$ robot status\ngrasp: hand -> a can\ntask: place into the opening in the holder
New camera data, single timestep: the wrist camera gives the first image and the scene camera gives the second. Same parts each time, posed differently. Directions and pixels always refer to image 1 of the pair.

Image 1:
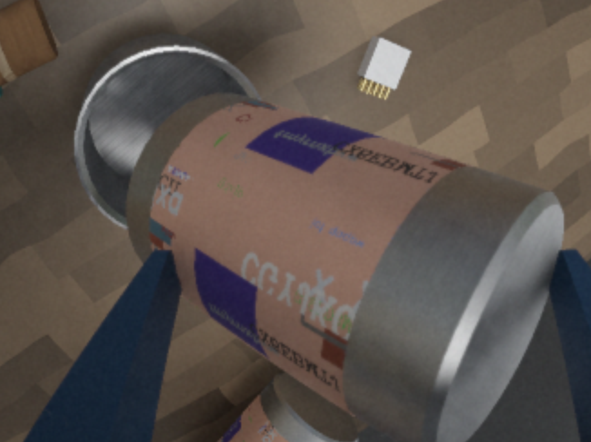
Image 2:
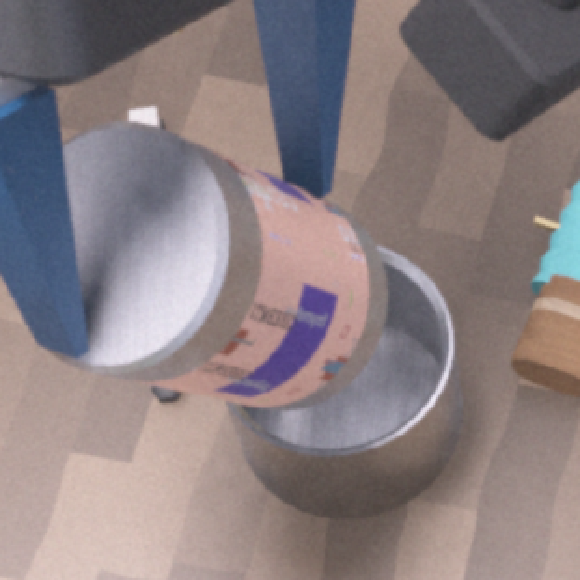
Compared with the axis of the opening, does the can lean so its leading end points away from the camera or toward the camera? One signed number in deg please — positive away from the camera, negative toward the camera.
-10.8

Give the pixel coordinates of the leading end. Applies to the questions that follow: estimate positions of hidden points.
[210, 190]

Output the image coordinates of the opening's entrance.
[174, 148]

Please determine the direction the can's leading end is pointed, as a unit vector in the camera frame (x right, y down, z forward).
[-0.79, -0.29, 0.54]

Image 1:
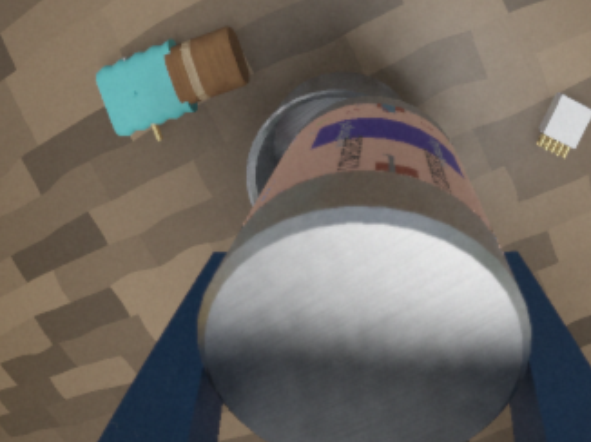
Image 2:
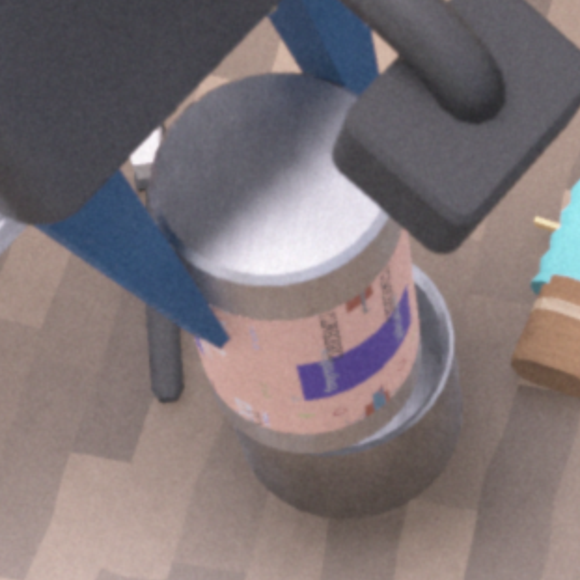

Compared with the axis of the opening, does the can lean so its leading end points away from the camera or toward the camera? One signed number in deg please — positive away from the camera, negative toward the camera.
0.1

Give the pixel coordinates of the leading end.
[371, 182]

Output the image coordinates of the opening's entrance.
[337, 181]

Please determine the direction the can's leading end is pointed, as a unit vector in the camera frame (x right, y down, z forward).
[0.03, -0.33, 0.94]

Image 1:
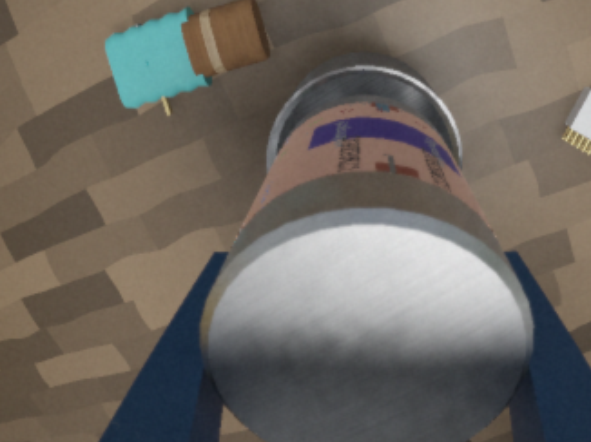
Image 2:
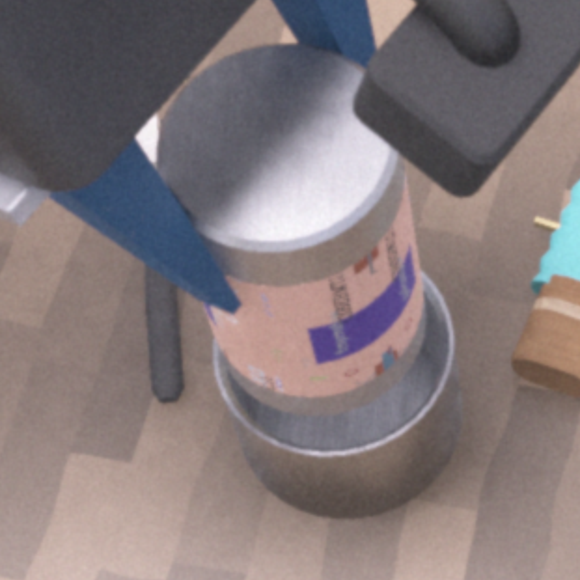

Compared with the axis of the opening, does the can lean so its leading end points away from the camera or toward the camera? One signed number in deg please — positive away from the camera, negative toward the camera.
0.0

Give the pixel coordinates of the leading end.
[364, 181]

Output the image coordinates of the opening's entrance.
[364, 164]

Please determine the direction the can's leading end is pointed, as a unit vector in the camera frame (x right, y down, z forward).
[0.00, -0.33, 0.94]

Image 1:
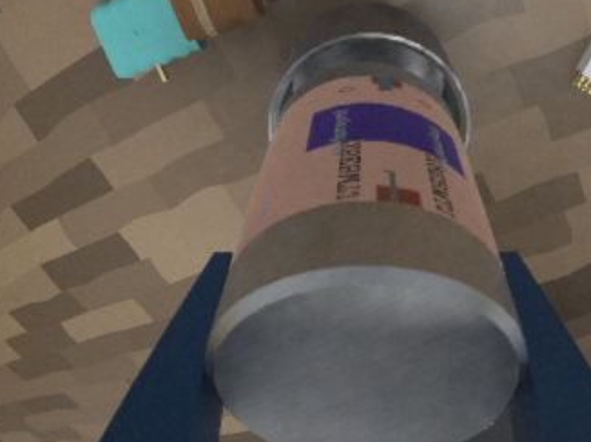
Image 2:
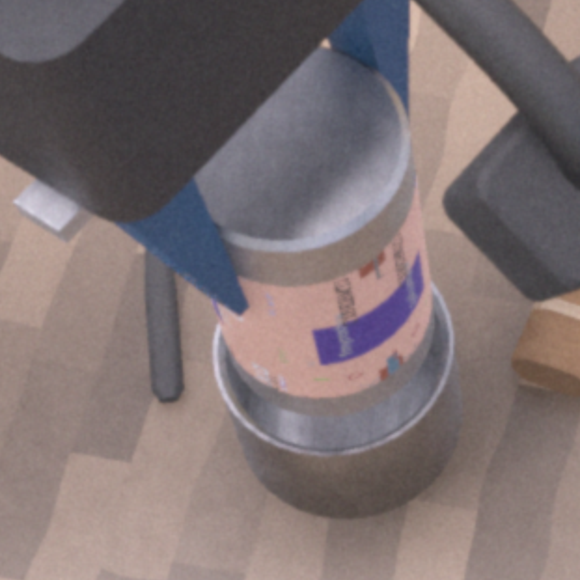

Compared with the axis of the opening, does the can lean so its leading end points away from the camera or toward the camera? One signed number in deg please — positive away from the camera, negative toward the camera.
0.0

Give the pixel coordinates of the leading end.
[365, 146]

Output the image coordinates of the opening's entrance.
[369, 131]

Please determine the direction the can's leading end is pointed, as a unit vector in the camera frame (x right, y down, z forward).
[0.01, -0.52, 0.86]
